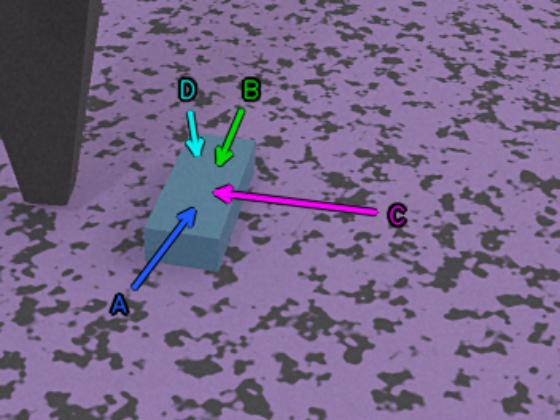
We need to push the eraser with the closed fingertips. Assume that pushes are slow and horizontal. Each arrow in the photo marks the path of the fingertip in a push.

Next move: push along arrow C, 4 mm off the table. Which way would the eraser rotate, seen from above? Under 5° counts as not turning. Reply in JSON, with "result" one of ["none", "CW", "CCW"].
{"result": "CCW"}
